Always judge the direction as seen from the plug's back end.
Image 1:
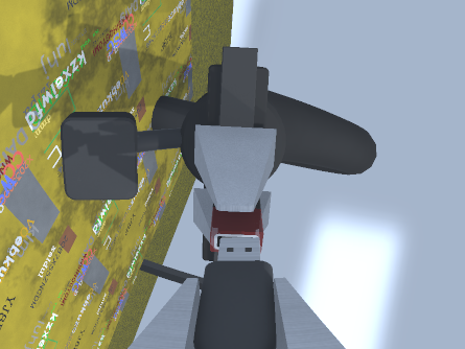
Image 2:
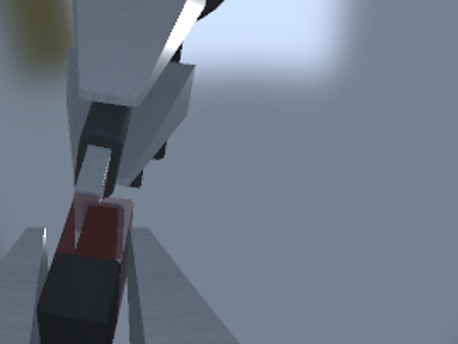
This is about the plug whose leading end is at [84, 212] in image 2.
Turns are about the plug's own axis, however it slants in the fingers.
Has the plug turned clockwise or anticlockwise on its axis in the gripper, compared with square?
anticlockwise
